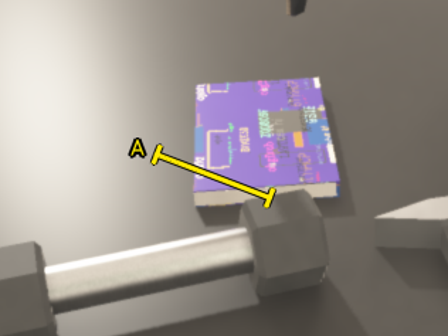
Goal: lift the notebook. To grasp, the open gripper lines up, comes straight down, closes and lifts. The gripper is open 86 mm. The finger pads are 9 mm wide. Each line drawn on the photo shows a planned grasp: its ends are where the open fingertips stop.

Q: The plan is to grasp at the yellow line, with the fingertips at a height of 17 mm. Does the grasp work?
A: No
